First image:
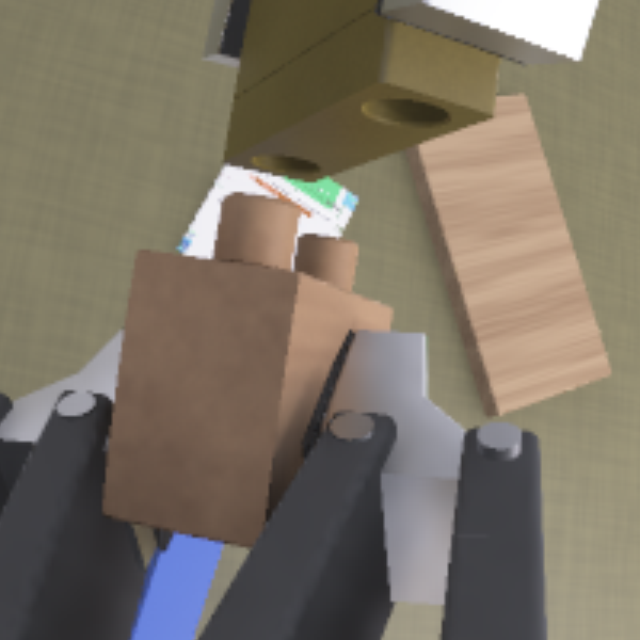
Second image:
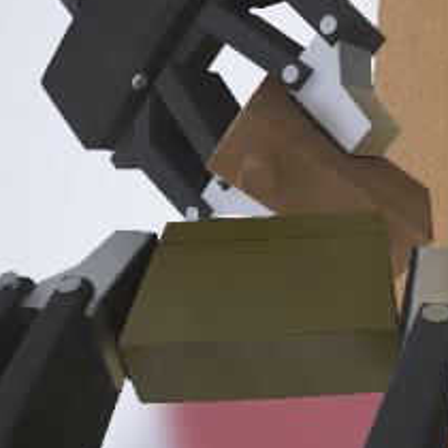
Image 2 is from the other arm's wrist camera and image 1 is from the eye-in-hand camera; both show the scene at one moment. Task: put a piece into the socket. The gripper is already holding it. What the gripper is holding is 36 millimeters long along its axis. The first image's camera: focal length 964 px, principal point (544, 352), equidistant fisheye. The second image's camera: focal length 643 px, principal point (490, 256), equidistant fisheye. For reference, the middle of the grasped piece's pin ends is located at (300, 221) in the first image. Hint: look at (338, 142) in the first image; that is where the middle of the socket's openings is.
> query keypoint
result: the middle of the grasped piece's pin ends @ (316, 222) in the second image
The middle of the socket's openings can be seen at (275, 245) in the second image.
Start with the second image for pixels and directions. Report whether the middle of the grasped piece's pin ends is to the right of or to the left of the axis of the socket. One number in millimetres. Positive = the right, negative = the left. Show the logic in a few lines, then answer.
Leading end at (316, 222), socket at (275, 245)
Gap along the axis ≈ 8.9 mm
Pushed straight in, it lands at (315, 243)
Its miss has a component of 39.8 px to the right
Scale that way ≈ 4.66 px/mm
Offset = 39.8 / 4.66 = 8.5 mm
Answer: 8.5

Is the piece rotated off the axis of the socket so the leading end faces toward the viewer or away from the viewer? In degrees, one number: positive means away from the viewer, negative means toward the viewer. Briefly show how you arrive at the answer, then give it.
Leading end at (316, 222)
30 mm back along its center line: (329, 165)
If it were straight, that would be at (319, 166)
The difference has a component of 2.7 px toward the viewer
At about 3.45 px/mm, that's 2.7 / 3.45 = 0.8 mm
Its rear end leans asin(0.8 / 30) = 2° that way, so its leading end points away from the viewer
Answer: 2

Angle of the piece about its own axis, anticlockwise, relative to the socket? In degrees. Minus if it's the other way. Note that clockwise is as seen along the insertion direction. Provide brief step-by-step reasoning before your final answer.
Across its leading end, its midline runs from (240, 171) to (388, 269)
Matched to the socket, that would run from (228, 223) to (408, 222)
So it's rolled about 39° anticlockwise
Answer: 39

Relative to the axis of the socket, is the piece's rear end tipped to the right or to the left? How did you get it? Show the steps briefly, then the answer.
Leading end at (316, 222)
30 mm back along its center line: (329, 165)
If it were straight, that would be at (319, 166)
The difference has a component of 9.3 px to the right
At about 3.75 px/mm, that's 9.3 / 3.75 = 2.5 mm
Its rear end leans asin(2.5 / 30) = 5° that way, so its leading end points to the left
Answer: right
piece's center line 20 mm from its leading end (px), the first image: (275, 376)
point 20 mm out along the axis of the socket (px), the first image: (318, 304)
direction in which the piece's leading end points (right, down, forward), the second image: [0.12, 0.55, -0.83]
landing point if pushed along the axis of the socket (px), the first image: (309, 154)
